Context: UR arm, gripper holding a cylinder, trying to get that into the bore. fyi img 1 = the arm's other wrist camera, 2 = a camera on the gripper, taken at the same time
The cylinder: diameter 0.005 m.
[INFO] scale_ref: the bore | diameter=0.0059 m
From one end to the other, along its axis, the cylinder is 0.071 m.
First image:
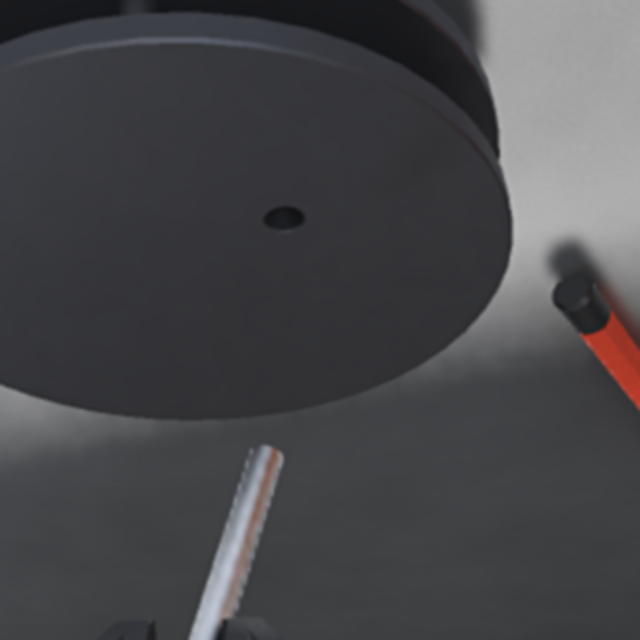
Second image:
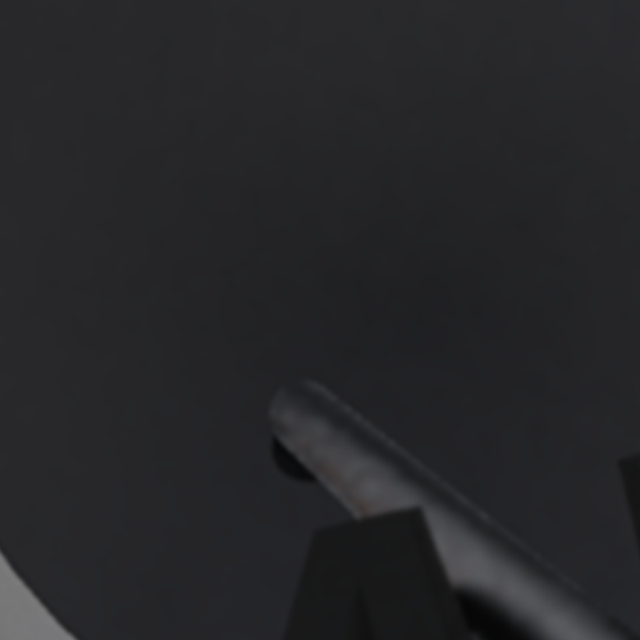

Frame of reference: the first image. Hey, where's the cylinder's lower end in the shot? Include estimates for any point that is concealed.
[267, 454]
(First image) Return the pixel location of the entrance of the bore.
[284, 220]
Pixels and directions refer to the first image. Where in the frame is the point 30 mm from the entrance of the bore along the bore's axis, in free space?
[292, 399]
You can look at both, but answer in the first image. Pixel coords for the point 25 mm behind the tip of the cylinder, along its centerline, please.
[218, 609]
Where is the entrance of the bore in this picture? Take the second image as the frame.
[303, 449]
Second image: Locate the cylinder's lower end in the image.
[303, 415]
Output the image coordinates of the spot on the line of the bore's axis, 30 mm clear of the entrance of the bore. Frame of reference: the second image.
[304, 563]
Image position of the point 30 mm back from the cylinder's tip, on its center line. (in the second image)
[499, 589]
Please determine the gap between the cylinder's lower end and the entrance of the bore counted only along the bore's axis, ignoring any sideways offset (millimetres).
33.5 mm
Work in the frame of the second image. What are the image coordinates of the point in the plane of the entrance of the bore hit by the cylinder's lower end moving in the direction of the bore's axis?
[303, 327]
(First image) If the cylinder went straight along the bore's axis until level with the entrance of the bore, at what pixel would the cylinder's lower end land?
[260, 262]
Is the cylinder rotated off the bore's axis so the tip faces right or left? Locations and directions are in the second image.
Left
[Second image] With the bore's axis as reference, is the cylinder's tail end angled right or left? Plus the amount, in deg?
Right, 18.1°
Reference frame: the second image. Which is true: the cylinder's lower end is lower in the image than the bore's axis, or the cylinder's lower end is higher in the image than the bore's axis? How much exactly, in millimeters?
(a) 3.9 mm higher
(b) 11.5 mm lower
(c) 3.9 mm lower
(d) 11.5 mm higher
d
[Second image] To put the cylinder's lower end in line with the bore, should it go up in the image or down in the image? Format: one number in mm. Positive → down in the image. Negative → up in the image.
11.5
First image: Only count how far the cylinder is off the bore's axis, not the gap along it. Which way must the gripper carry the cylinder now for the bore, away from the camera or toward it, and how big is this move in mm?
Toward the camera, 10.8 mm.
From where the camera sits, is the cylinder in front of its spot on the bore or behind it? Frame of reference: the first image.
behind
